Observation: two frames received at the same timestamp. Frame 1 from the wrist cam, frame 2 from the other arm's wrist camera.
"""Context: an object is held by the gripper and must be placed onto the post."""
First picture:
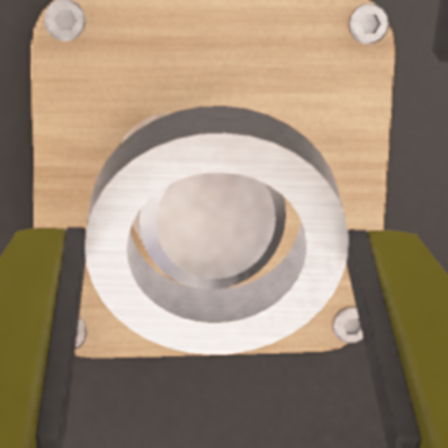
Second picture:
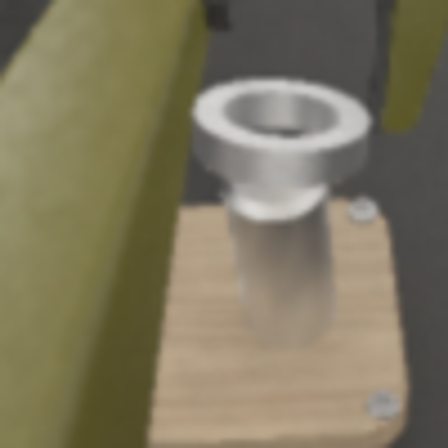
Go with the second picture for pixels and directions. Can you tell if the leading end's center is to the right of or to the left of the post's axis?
Right
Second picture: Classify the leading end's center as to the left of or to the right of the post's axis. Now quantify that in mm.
1.5 mm right
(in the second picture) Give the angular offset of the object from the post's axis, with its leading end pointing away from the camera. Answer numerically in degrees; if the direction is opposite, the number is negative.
-20
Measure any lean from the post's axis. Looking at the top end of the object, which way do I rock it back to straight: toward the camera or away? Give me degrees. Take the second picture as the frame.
Toward the camera, 20°
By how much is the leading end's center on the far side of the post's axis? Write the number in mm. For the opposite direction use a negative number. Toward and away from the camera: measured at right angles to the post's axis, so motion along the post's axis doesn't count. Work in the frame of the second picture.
-1.8
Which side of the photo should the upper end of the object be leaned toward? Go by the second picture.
The left.
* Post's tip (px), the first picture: [216, 220]
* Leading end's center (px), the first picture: [214, 218]
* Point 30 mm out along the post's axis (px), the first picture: [264, 272]
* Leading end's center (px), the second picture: [279, 150]
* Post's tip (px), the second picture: [273, 173]
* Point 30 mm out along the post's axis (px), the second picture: [260, 54]
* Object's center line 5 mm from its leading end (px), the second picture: [280, 126]
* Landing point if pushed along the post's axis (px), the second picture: [282, 179]
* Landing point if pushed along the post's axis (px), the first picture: [204, 208]
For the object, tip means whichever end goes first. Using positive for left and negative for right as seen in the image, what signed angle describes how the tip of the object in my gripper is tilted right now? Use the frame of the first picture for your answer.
-8°
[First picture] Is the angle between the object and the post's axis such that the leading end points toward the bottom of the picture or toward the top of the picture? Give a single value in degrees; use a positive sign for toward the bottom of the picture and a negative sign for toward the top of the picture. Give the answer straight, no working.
-20
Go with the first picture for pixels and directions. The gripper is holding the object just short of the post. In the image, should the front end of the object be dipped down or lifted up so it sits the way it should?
down
